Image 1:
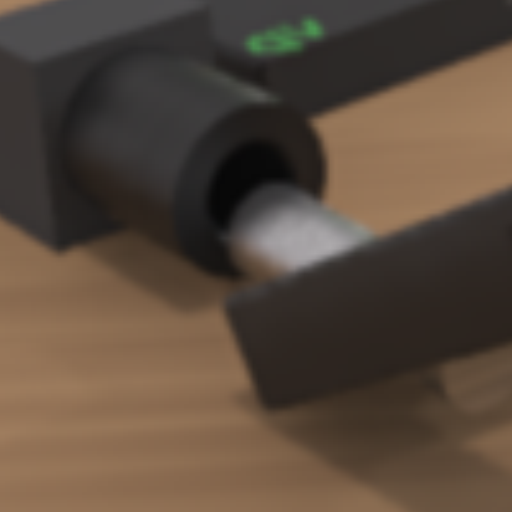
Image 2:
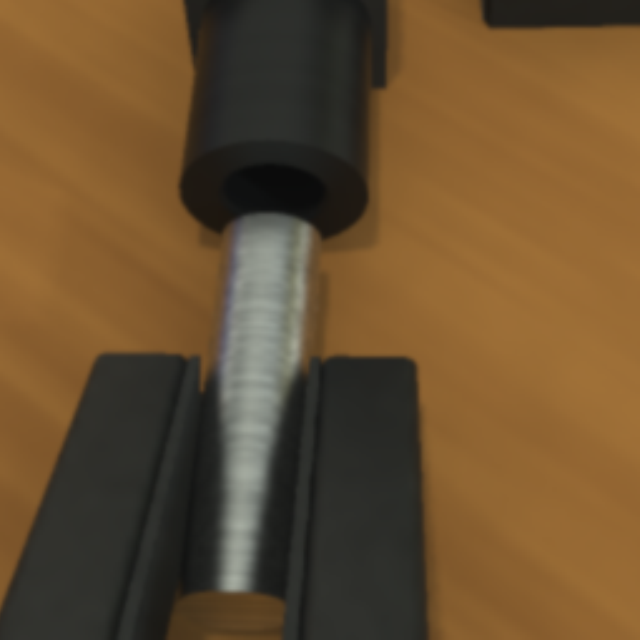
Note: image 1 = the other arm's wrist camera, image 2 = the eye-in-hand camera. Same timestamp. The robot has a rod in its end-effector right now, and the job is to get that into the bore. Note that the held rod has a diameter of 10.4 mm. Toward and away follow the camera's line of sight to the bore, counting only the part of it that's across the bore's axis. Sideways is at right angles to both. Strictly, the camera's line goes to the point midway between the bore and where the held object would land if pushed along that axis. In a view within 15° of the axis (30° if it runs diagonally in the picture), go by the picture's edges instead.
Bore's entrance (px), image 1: (251, 191)
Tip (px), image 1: (270, 230)
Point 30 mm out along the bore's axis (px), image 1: (431, 286)
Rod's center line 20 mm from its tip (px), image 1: (385, 299)
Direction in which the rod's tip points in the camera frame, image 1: [-0.46, -0.27, 0.85]
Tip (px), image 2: (272, 239)
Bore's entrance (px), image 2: (274, 195)
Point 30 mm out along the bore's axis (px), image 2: (251, 487)
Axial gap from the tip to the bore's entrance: 3.2 mm
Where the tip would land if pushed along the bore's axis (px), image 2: (273, 213)
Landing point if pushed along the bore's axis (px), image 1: (252, 221)
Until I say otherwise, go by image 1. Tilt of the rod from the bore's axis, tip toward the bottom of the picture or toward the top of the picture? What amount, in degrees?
1.3 degrees up
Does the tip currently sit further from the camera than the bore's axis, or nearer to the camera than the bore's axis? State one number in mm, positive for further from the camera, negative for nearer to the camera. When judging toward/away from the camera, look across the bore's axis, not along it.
2.1
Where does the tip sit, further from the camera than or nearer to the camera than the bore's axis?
Further
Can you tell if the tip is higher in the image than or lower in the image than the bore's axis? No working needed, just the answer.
Lower
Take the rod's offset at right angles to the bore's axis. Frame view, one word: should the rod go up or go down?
up
